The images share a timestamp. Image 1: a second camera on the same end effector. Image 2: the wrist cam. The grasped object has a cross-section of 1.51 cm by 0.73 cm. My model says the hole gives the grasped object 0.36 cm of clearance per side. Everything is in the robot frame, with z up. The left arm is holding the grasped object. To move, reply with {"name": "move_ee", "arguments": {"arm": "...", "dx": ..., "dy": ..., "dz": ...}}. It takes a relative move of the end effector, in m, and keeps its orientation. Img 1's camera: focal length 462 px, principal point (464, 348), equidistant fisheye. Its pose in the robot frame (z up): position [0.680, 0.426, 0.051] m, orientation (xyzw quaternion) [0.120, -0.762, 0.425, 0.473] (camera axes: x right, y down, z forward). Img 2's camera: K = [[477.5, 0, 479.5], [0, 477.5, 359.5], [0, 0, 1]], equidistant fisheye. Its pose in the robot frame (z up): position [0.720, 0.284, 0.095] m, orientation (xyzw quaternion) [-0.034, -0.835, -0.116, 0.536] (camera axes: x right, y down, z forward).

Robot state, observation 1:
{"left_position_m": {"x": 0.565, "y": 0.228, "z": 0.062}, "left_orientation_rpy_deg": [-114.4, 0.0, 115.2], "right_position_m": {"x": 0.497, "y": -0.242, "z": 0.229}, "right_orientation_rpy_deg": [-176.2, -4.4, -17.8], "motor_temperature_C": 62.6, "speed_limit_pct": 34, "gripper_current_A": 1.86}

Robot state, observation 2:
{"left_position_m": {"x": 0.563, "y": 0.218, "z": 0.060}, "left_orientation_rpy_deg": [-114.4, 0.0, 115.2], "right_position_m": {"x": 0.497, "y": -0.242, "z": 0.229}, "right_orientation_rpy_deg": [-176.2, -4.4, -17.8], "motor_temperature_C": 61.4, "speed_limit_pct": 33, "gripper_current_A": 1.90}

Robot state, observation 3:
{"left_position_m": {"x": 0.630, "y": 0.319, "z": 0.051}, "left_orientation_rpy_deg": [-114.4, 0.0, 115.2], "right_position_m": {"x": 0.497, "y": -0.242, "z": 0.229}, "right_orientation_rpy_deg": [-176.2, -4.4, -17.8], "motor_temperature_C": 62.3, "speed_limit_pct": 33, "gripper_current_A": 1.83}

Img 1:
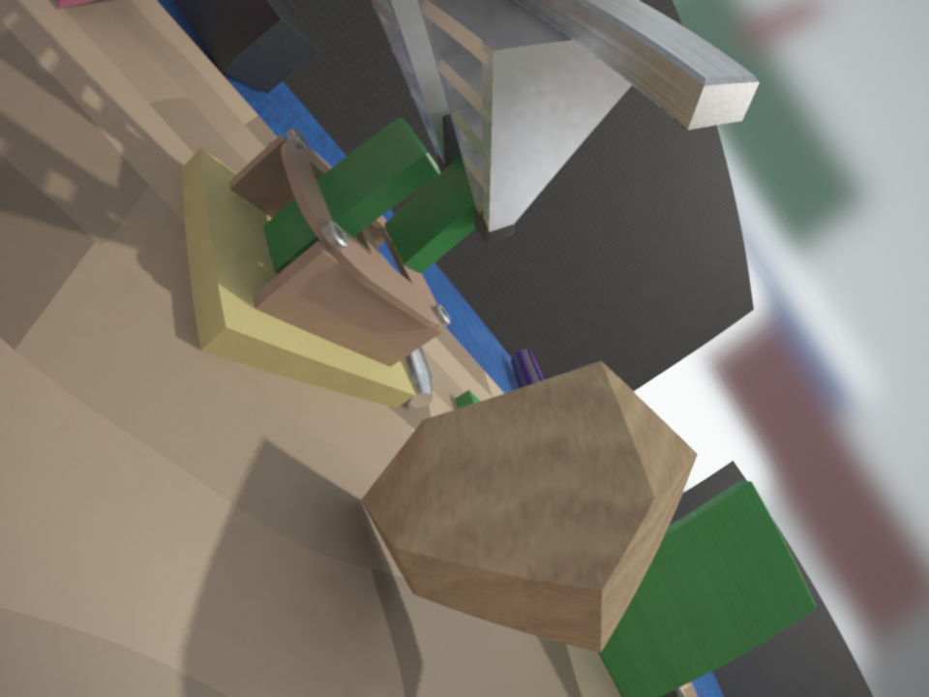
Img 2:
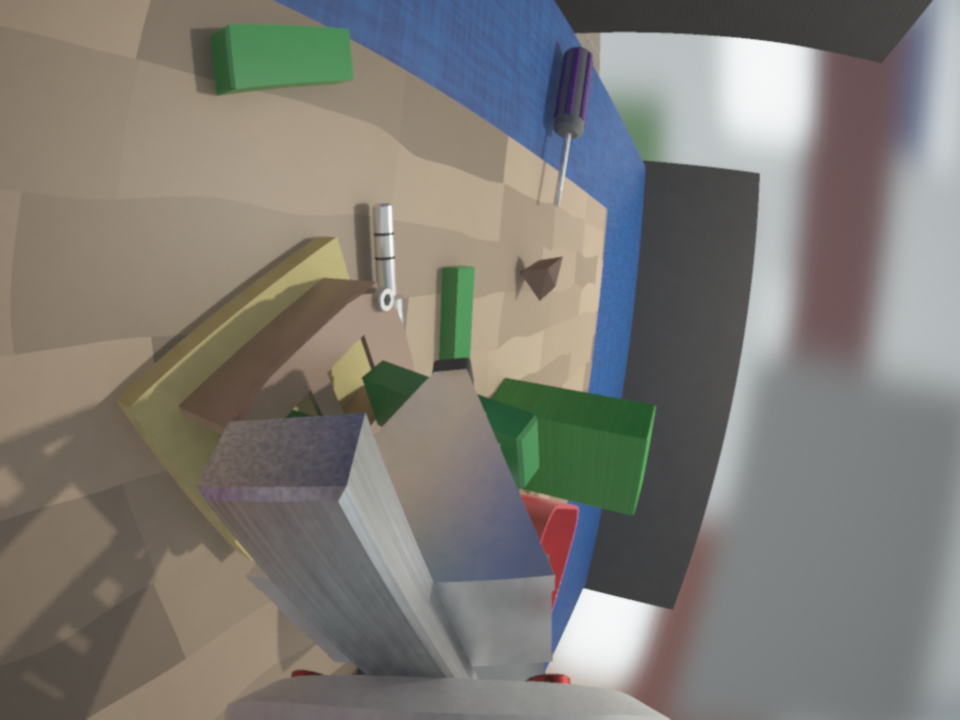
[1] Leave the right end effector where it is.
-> {"name": "move_ee", "arguments": {"arm": "right", "dx": 0.000, "dy": 0.000, "dz": 0.000}}

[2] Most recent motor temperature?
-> 62.3 C

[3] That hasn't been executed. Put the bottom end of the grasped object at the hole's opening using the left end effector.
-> {"name": "move_ee", "arguments": {"arm": "left", "dx": 0.004, "dy": -0.001, "dz": -0.002}}
